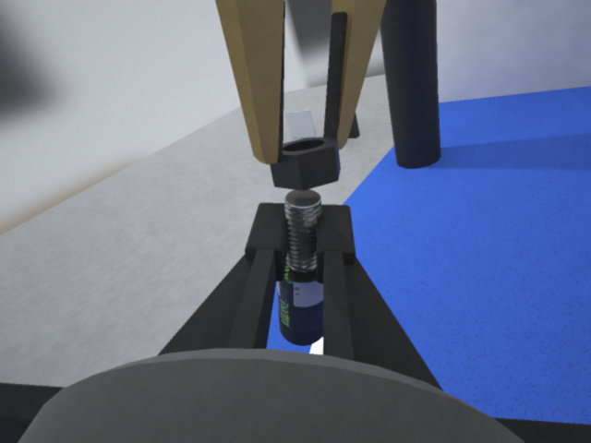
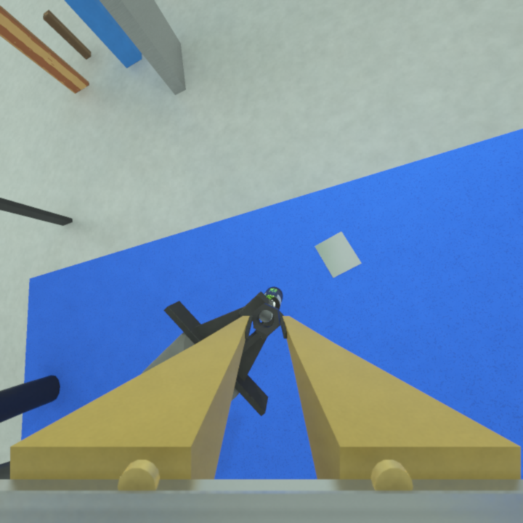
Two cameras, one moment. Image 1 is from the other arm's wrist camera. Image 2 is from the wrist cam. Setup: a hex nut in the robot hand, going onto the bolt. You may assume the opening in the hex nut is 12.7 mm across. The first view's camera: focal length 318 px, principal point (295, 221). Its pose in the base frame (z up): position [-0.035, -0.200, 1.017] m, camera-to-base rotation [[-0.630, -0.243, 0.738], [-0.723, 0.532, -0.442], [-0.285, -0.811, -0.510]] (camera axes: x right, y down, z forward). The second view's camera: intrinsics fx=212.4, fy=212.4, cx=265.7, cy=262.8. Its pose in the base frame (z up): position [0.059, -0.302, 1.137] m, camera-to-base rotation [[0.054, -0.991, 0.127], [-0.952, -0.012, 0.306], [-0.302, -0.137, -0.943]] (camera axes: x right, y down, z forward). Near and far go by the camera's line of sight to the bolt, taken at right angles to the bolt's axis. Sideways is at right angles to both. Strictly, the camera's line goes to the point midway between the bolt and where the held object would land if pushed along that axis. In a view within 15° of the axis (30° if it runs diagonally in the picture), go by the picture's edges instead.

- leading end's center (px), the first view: (308, 178)
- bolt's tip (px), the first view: (302, 197)
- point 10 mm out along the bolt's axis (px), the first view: (303, 168)
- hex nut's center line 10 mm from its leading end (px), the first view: (303, 146)
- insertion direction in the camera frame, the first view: [0.01, 0.81, 0.58]
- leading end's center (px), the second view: (267, 317)
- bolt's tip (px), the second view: (265, 315)
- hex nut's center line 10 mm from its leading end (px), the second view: (265, 319)
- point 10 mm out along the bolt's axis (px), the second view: (263, 319)
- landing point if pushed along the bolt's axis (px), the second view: (268, 315)
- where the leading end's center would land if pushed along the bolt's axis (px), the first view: (308, 194)
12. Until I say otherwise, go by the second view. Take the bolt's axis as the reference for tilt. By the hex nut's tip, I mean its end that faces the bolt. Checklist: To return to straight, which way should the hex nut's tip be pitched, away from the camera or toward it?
The tip should be pitched 13° toward the camera.
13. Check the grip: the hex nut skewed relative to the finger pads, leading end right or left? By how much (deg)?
8 deg right
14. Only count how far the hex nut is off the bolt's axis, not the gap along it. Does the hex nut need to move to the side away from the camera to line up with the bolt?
Yes
